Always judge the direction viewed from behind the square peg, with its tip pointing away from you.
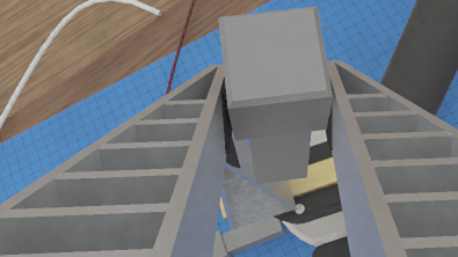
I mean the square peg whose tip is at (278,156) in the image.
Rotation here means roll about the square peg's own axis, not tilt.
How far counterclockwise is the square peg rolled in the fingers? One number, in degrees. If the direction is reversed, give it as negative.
5
